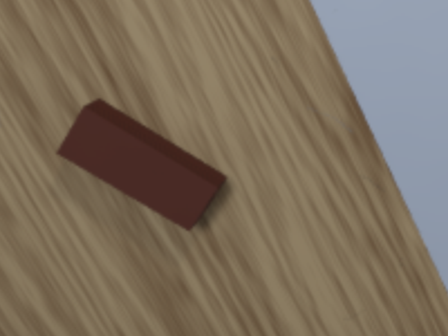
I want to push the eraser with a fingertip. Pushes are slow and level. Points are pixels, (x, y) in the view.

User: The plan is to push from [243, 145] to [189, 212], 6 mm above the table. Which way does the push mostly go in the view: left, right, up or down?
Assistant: down

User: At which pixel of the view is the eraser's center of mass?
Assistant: [144, 165]

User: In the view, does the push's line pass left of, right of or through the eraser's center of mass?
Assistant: Right of it

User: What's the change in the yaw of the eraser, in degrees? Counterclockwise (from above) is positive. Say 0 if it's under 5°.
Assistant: -40
